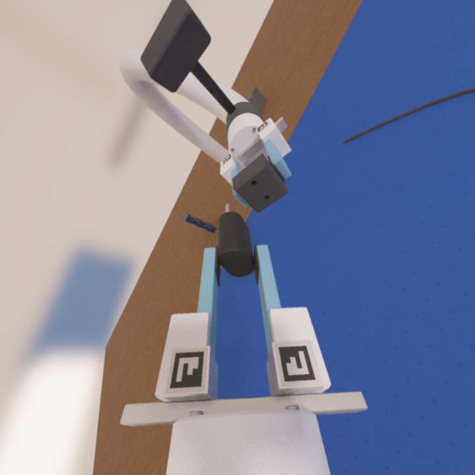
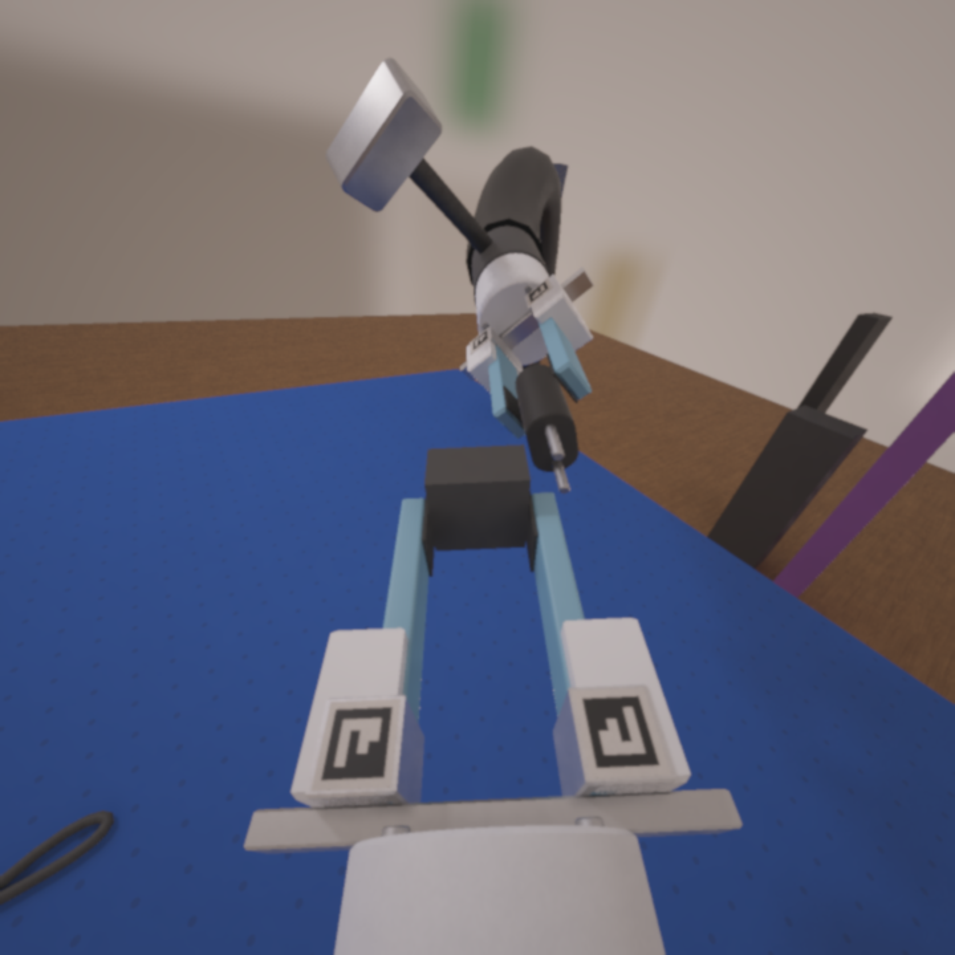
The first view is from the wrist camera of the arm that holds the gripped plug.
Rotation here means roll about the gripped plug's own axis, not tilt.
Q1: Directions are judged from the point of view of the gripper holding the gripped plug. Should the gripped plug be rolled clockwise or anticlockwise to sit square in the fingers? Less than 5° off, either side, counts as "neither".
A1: Clockwise

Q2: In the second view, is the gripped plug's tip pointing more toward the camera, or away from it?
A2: Toward
